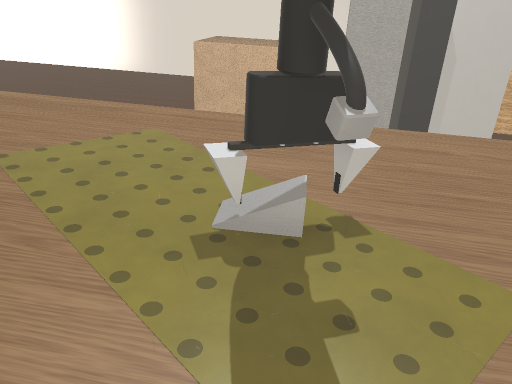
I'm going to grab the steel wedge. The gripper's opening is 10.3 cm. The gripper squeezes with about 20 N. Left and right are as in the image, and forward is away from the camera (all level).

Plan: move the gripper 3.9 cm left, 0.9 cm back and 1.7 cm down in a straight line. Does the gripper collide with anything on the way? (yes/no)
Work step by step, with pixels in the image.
Path of the gripper's tip: (289, 197) to (248, 214)
Height above the table: 2.6 cm to 0.8 cm
After 3.2 cm, a finger hits the steel wedge at (306, 178).
Answer: yes
